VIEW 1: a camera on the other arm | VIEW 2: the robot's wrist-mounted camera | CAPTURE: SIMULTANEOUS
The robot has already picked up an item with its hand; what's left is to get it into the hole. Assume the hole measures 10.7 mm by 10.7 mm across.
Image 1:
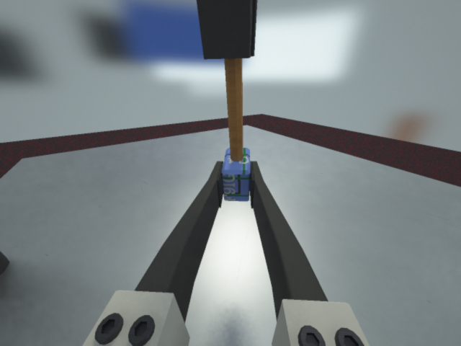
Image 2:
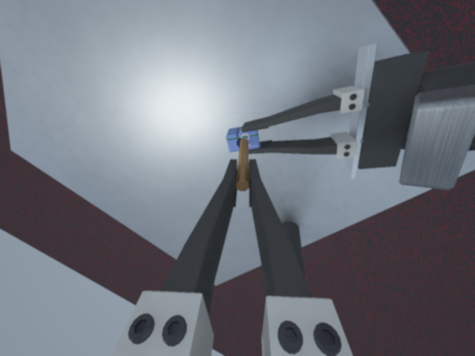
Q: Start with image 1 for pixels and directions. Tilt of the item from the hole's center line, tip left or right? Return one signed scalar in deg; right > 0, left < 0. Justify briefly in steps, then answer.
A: Tip at [236, 158]
50 mm back along its center line: [234, 88]
If it were straight, that would be at [235, 88]
The difference has a component of 0.9 px left
At about 1.66 px/mm, that's 0.9 / 1.66 = 0.5 mm
Its back end leans asin(0.5 / 50) = 1° that way, so its tip points right
Final answer: 1
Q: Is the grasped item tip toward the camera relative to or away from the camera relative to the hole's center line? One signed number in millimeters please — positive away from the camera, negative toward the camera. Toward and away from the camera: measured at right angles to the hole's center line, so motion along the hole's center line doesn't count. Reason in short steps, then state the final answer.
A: Image 1: tip at [236, 158], hole at [236, 156]
Image 2: tip at [244, 142], hole at [241, 142]
Let g be the gap along the axis, d the offset away from image 1's camera, and s the offset to the right in image 1
s ≈ -0.1 mm
In image 1 it looks -1.9 mm out along the axis: 0.85 g + 0.53 d = -1.9
In image 2 it looks 3.7 mm across the axis (right is positive): -0.94 d - 0.33 s = 3.7
Solving: g = 0.2 mm, d = -3.9 mm
Final answer: -3.9
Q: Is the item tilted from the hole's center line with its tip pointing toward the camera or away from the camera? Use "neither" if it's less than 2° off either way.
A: neither
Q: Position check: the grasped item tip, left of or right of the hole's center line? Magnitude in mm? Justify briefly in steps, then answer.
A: Tip at [236, 158], hole at [236, 156]
Gap along the axis ≈ 0.2 mm
Pushed straight in, it lands at [236, 158]
Its miss has a component of 0.1 px left
Scale that way ≈ 1.25 px/mm
Offset = 0.1 / 1.25 = 0.1 mm
Final answer: 0.1 mm left
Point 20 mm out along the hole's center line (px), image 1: [236, 132]
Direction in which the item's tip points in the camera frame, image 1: [0.05, 0.79, 0.61]
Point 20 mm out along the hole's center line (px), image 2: [240, 149]
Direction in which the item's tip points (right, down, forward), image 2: [0.05, -0.53, 0.84]
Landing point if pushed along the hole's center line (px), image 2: [244, 142]
